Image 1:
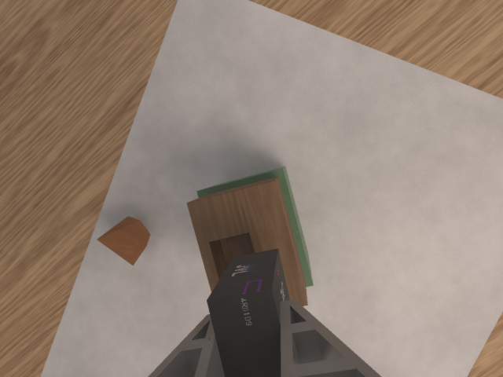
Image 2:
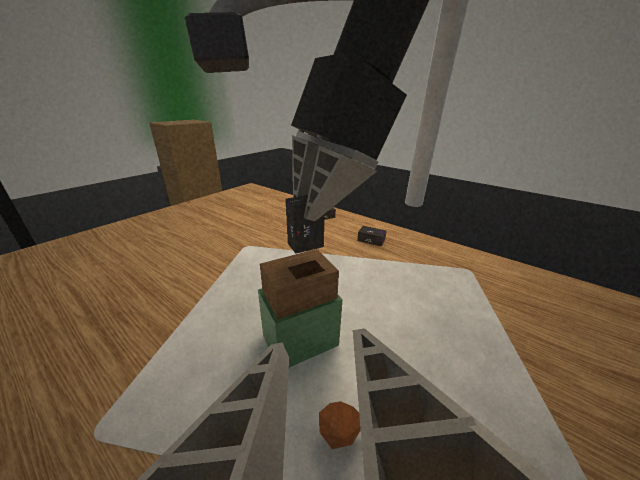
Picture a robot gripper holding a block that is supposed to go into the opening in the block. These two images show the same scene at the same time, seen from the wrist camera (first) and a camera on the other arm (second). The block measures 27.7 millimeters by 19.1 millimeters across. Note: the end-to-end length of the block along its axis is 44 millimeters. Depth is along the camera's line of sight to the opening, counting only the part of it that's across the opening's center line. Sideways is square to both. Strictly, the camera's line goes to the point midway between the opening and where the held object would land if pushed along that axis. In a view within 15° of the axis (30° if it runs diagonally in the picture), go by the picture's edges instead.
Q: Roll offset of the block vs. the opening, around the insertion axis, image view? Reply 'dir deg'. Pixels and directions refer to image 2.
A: cw 2
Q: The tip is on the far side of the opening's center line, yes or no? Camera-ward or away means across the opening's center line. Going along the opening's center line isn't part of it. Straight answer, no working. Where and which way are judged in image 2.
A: yes
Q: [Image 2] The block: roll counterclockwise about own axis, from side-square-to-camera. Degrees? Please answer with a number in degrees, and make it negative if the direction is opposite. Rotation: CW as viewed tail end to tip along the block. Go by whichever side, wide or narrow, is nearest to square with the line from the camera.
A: 23
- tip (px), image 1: (263, 284)
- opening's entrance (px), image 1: (236, 266)
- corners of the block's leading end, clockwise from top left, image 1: (233, 257), (278, 248), (293, 312), (248, 320)
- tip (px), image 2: (305, 245)
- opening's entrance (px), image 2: (306, 269)
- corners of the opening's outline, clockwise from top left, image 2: (287, 267), (315, 259), (325, 270), (296, 279)
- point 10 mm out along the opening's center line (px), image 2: (306, 259)
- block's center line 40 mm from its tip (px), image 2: (305, 204)
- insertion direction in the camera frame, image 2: [-0.02, 0.88, 0.48]
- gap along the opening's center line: 16 mm
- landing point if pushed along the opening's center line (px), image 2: (305, 260)
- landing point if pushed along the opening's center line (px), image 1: (266, 271)
